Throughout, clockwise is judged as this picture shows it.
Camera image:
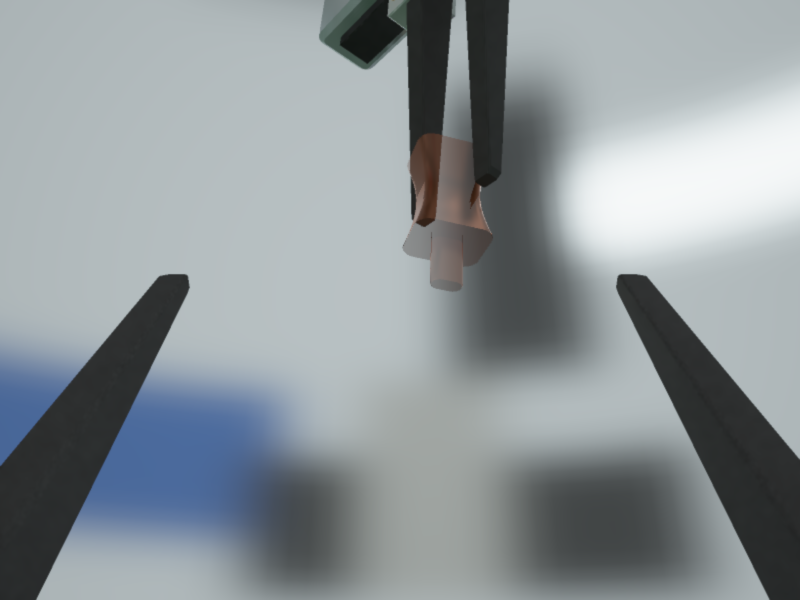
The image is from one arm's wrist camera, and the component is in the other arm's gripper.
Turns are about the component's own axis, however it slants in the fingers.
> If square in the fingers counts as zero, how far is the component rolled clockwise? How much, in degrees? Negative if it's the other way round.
-24

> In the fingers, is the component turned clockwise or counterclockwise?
Counterclockwise
